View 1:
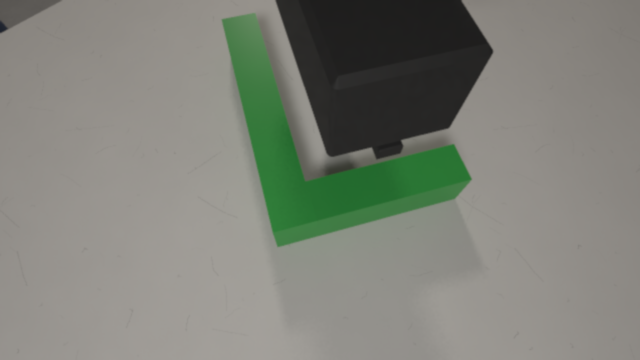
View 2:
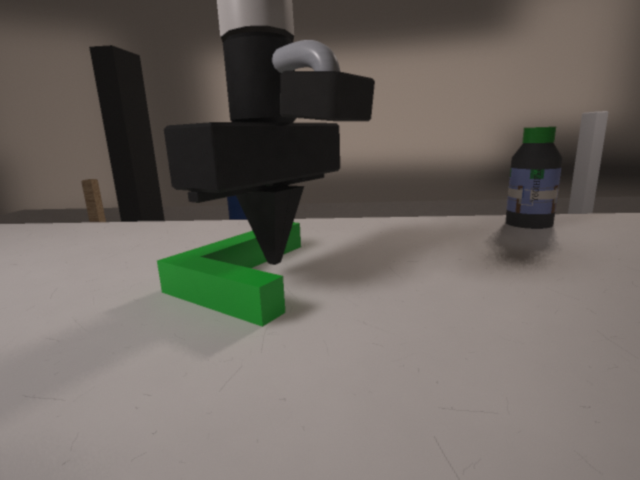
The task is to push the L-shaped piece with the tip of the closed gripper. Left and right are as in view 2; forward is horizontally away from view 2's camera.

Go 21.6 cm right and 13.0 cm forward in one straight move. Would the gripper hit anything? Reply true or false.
true
